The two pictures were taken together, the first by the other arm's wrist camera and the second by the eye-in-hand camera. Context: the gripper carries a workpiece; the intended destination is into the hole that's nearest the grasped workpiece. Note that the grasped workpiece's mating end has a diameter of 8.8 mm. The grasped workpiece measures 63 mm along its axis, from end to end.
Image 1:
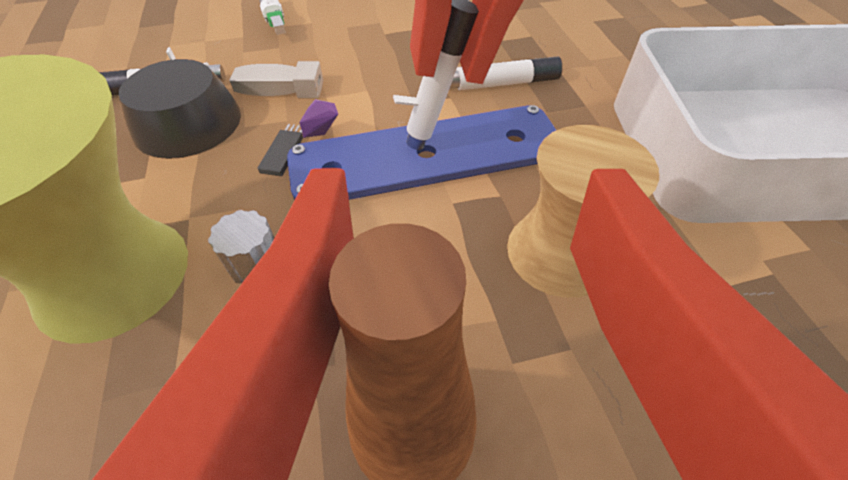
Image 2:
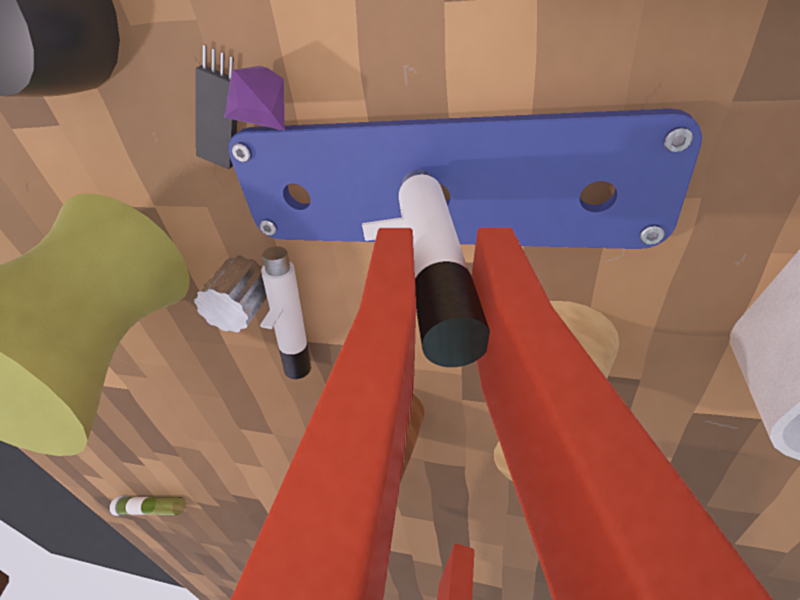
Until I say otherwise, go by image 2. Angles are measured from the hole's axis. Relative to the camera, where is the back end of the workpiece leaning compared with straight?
Toward the camera

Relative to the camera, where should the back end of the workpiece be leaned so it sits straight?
Away from the camera

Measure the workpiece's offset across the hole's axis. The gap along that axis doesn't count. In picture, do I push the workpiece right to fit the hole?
Yes

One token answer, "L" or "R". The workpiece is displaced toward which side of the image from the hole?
L

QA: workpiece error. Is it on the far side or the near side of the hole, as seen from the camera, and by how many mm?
Near side, 3 mm

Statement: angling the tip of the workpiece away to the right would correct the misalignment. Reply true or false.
true

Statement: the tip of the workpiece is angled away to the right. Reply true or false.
false

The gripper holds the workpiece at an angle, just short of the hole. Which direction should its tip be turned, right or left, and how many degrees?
Right, 16 degrees
